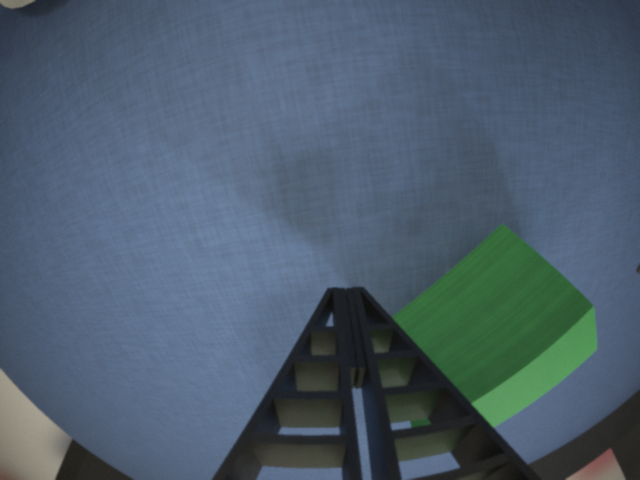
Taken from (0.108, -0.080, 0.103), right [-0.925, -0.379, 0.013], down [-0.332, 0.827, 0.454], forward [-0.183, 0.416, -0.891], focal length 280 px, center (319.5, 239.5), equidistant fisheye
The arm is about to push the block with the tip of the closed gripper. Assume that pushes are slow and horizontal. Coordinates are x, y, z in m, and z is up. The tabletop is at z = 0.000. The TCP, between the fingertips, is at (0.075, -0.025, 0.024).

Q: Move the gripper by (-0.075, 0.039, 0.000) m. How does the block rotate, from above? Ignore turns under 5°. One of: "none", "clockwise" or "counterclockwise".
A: counterclockwise

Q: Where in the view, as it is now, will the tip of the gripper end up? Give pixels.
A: (436, 383)

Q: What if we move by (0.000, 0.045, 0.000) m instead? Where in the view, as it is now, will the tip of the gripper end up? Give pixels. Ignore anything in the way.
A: (302, 367)

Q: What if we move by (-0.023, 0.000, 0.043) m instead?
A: (427, 409)

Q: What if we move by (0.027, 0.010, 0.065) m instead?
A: (230, 478)

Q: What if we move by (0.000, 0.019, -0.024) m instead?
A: (323, 295)

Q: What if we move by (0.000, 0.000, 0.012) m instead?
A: (348, 322)

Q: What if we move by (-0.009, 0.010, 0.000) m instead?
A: (354, 323)
